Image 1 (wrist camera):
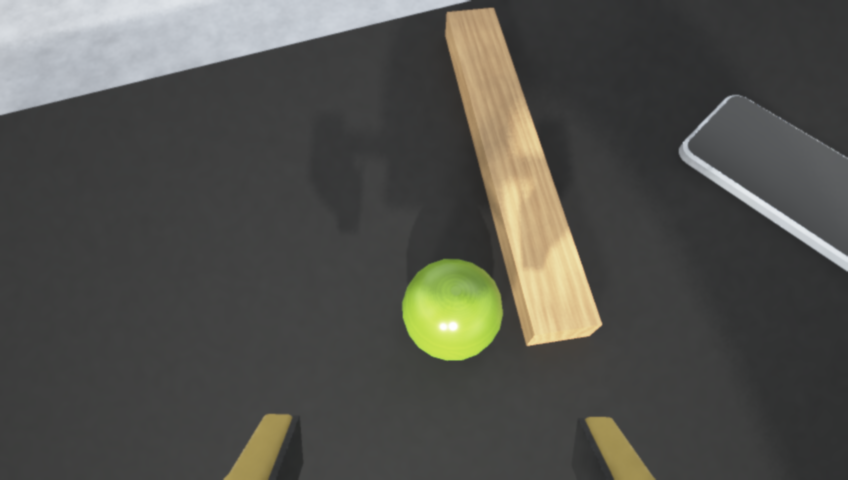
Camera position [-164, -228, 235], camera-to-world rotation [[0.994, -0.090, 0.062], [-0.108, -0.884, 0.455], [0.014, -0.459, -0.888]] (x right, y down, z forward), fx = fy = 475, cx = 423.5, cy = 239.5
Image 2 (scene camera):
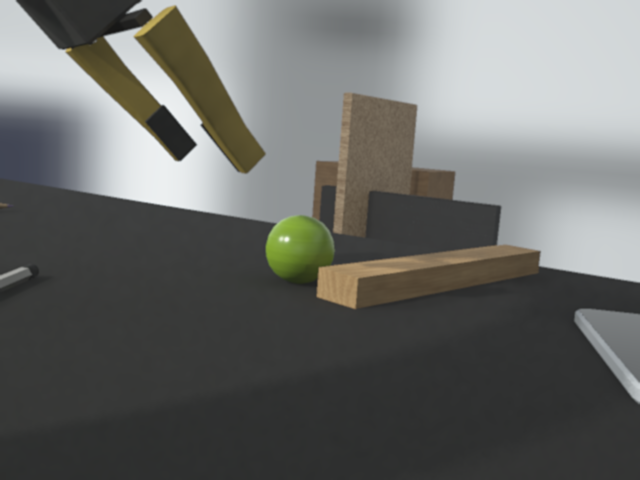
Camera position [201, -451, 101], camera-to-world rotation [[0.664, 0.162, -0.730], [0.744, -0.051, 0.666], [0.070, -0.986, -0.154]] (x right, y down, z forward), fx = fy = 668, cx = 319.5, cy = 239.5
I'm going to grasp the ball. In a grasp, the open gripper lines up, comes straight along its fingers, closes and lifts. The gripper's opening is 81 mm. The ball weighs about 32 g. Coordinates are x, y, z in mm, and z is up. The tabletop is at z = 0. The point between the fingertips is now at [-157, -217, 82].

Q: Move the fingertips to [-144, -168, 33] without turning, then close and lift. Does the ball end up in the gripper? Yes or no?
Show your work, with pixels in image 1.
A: Open fingertips: [355, 325] and [540, 327]
Their height above the table: 33 mm
Way in: clear.
The fingers overlap it by 8 mm from their tips.
They meet a corner or a slope.
That's too steep for friction to hold.
Answer: No

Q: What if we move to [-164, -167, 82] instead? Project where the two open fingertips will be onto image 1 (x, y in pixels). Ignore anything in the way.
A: [281, 285] and [516, 288]

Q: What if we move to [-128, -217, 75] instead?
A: [399, 430] and [656, 432]
